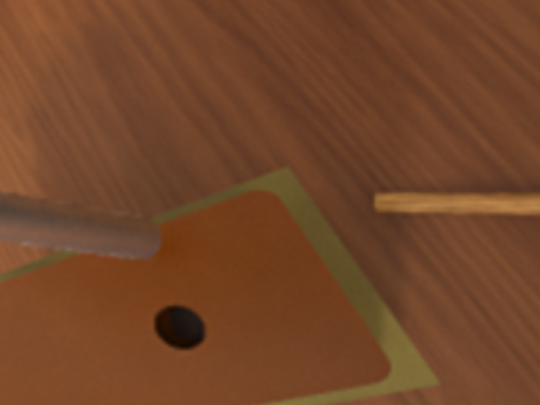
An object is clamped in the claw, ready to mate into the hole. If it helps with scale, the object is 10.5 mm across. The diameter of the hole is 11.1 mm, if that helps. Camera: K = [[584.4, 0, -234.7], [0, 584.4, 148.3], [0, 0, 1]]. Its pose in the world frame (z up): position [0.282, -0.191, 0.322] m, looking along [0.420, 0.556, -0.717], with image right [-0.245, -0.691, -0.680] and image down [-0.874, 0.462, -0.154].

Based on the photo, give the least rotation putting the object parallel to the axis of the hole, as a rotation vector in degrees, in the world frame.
[19, -11, 0]

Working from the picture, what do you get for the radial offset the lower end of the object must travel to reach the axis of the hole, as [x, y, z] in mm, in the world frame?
[-21.5, 5.2, 0.0]

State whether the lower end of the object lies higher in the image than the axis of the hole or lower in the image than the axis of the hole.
Higher

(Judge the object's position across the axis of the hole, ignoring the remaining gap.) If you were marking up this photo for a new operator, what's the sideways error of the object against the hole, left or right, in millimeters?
Left, 2.3 mm

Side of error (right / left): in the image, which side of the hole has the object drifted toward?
Left

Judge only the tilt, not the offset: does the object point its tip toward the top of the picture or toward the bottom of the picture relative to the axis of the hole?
Down

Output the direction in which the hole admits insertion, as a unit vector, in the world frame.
[0.00, 0.00, -1.00]

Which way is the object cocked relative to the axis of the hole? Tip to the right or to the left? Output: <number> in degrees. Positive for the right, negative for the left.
21

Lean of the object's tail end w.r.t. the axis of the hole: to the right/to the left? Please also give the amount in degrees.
21 degrees left

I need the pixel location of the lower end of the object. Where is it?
x=139, y=237

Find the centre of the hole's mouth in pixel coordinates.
x=179, y=327

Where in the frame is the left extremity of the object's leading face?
x=118, y=239

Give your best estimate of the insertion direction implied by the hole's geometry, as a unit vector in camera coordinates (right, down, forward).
[0.68, 0.15, 0.72]

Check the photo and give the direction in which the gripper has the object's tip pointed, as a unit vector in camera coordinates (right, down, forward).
[0.90, 0.16, 0.41]

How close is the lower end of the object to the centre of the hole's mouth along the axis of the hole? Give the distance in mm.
Unclear from nearly end-on: roughly 15 to 35 mm. A side view would help.

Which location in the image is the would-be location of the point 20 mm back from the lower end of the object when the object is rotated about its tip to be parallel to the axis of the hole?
x=118, y=233

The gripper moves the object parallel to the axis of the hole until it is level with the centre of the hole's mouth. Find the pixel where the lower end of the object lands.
x=156, y=241

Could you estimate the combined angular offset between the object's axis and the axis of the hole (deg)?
22
